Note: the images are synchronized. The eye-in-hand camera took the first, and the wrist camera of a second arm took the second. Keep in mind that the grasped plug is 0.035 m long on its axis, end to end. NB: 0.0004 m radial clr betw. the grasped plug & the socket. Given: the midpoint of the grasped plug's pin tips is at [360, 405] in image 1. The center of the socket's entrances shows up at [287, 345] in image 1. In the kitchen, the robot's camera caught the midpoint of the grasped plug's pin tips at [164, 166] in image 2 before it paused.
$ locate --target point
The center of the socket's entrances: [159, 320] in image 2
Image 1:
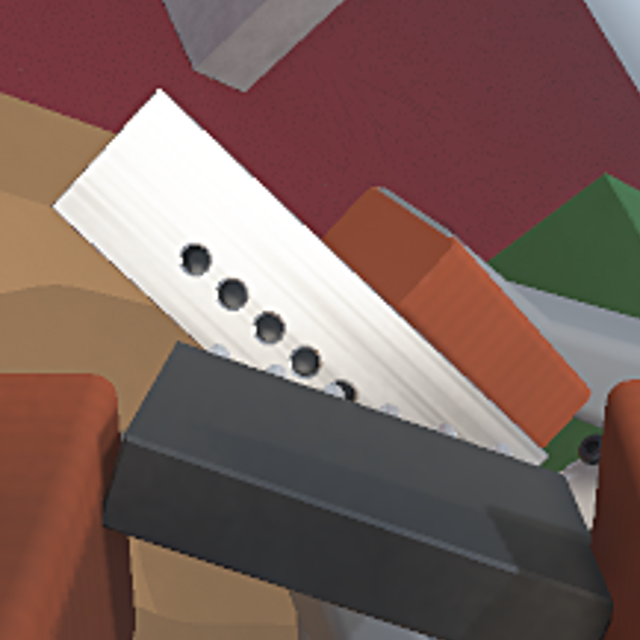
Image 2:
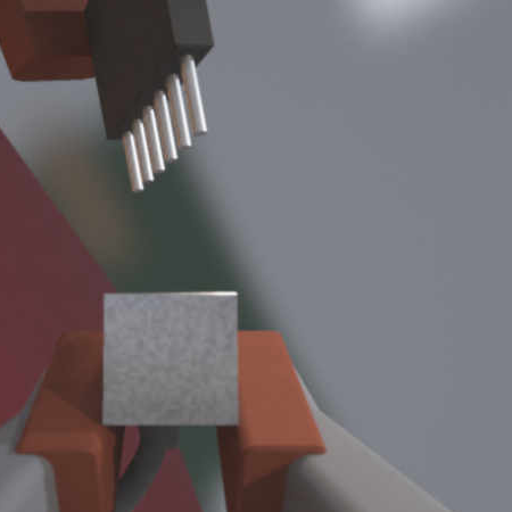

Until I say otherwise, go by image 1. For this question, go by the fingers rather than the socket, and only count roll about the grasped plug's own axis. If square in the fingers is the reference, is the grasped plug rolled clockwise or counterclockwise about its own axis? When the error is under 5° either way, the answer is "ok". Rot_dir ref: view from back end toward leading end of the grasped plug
Clockwise
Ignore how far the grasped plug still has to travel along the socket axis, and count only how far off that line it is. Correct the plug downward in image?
No
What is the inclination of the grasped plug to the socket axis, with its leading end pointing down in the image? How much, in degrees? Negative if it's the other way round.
-12
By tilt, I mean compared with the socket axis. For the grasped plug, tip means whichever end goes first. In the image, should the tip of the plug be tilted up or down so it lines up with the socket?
down
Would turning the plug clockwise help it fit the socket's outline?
Yes.
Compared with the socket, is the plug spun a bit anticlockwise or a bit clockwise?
anticlockwise
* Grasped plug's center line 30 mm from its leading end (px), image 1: [359, 534]
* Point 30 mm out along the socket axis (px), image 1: [286, 355]
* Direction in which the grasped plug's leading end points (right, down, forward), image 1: [0.02, -0.28, 0.96]
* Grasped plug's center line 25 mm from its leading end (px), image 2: [136, 14]
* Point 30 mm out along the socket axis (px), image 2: [159, 153]
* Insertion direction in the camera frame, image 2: [0.00, 1.00, -0.08]
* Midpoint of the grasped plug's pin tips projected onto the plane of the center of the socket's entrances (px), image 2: [164, 314]
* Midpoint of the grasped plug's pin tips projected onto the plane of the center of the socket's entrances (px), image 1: [348, 388]
